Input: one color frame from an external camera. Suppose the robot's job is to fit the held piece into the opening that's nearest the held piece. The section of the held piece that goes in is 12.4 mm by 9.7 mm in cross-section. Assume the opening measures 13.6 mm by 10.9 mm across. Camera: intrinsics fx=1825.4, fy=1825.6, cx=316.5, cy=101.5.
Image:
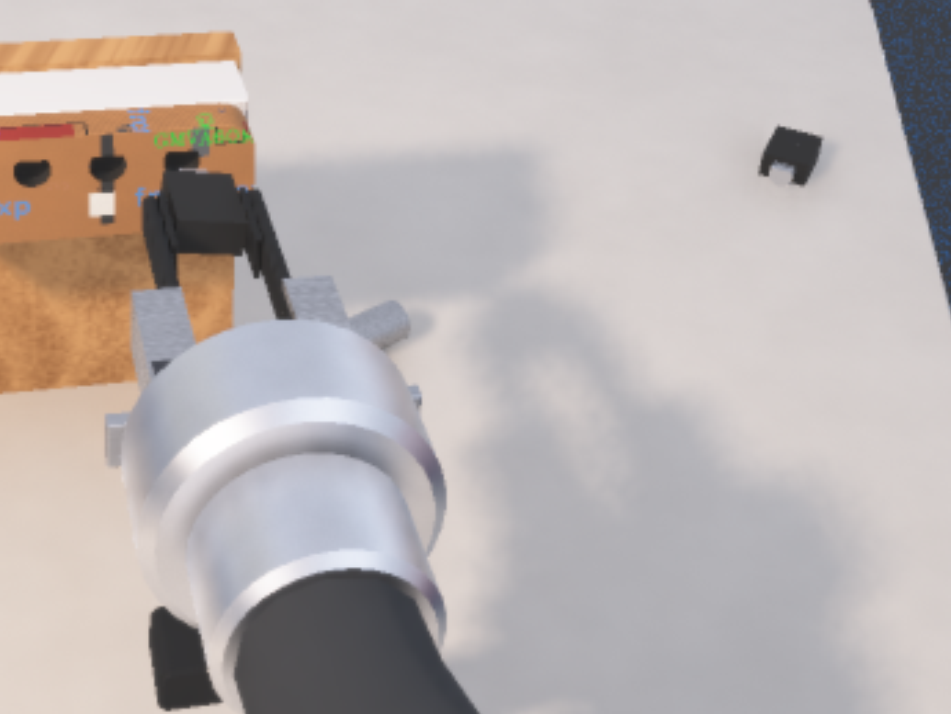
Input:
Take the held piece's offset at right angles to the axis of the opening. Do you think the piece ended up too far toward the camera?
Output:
Yes
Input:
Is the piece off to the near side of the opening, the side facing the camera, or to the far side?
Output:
near
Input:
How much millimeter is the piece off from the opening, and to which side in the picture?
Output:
1.8 mm to the right
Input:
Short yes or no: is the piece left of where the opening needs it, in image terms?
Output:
No
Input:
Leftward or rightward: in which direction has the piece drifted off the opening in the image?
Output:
Rightward
